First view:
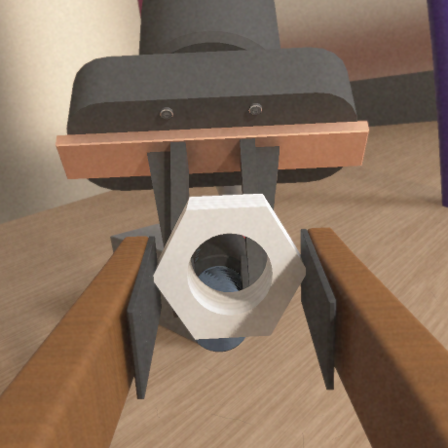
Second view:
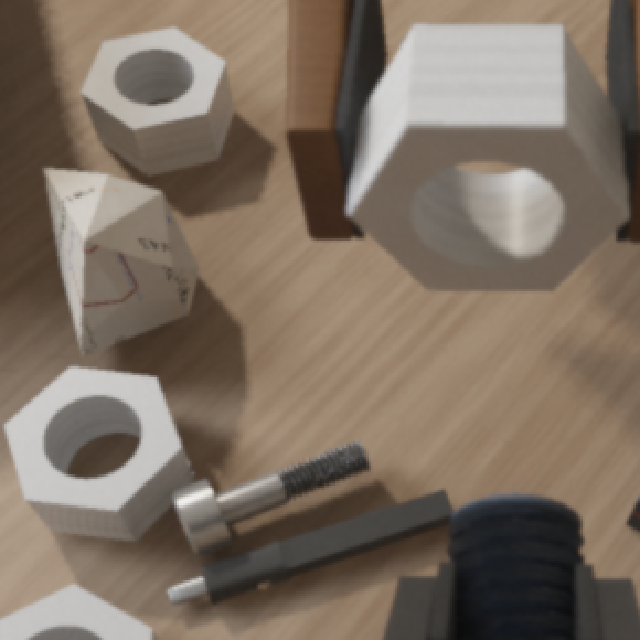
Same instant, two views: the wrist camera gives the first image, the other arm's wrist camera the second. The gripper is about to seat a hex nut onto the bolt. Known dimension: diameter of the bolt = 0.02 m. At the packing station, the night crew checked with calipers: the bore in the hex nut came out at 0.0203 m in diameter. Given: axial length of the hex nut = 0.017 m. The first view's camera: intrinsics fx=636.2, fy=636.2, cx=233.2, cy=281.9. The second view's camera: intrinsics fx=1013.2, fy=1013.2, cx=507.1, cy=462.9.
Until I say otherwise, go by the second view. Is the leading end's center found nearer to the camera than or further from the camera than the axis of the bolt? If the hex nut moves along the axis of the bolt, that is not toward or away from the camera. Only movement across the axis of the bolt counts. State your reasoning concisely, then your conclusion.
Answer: The second view: leading end at (487, 217), bolt at (516, 520)
The first view: leading end at (228, 255), bolt at (219, 325)
Let g be the gap along the axis, d the offset away from the second view's camera, and s the offset to the right in the second view
s ≈ -4.7 mm
In the second view it looks 39.6 mm out along the axis: 0.91 g - 0.41 d - 0.01 s = 39.6
In the first view it looks -18.2 mm out along the axis: 0.37 g + 0.93 d + 0.07 s = -18.2
Solving: g = 29.5 mm, d = -31.0 mm
So: nearer
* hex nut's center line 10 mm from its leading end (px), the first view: (229, 266)
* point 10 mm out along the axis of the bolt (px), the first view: (219, 337)
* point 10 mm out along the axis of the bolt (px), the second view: (516, 459)
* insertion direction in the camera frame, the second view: [-0.01, 0.89, -0.46]
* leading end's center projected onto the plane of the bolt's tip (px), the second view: (482, 411)
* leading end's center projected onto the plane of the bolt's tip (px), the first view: (227, 230)

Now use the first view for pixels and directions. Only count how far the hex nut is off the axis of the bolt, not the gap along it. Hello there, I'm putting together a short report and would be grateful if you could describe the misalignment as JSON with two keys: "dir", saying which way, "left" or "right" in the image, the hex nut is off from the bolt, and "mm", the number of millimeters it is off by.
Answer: {"dir": "right", "mm": 3.1}

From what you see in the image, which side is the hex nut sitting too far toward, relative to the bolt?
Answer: The right
